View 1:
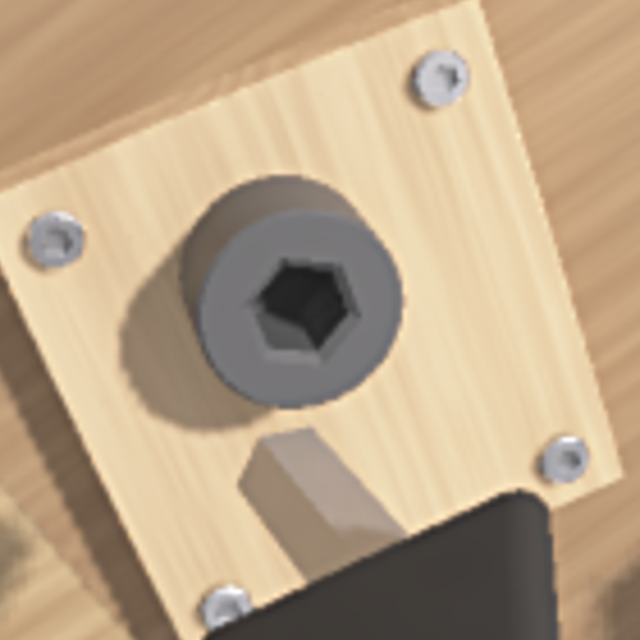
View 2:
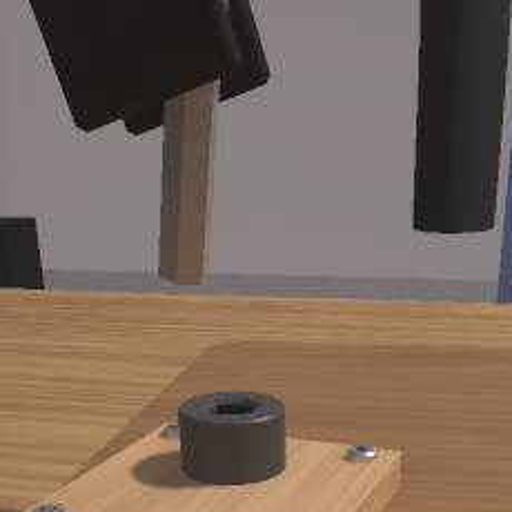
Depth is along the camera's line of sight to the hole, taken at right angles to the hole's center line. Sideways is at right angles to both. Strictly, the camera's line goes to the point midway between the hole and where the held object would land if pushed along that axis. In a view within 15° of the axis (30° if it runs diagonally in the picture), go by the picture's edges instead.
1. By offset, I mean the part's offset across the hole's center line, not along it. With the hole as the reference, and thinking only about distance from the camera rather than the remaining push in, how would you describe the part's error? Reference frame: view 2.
Further from the camera than the target

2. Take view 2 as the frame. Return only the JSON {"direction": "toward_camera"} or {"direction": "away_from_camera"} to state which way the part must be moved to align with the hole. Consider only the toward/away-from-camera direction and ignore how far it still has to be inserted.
{"direction": "toward_camera"}

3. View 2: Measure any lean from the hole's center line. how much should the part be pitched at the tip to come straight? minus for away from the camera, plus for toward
+4°

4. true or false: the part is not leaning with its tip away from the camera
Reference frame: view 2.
false

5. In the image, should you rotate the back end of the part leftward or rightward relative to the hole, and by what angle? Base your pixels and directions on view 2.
Leftward, 6°

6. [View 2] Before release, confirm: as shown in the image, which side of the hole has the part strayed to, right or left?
Left

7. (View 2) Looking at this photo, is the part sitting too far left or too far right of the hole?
It's sitting too far left.
